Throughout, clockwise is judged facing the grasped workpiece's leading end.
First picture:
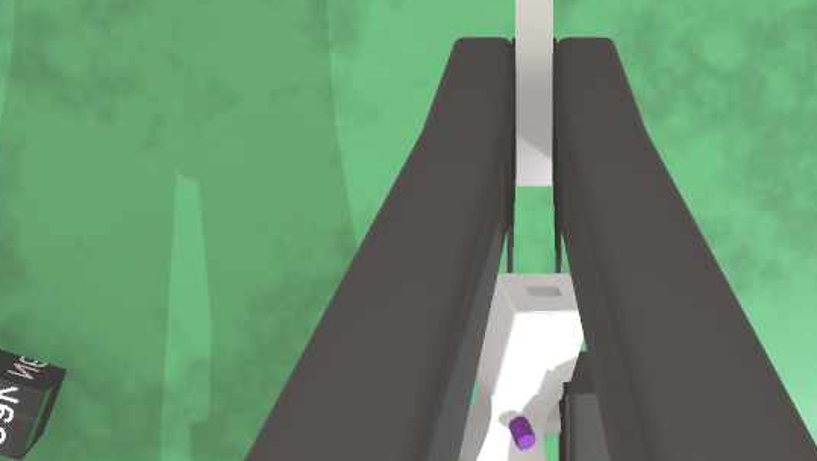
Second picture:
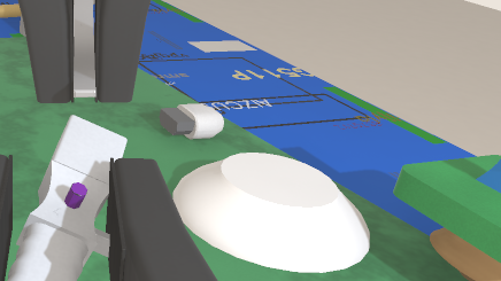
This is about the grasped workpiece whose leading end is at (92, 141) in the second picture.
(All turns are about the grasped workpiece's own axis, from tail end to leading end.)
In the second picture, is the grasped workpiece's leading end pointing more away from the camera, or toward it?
Away
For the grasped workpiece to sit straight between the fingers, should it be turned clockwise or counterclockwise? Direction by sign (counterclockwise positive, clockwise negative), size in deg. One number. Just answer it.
-18
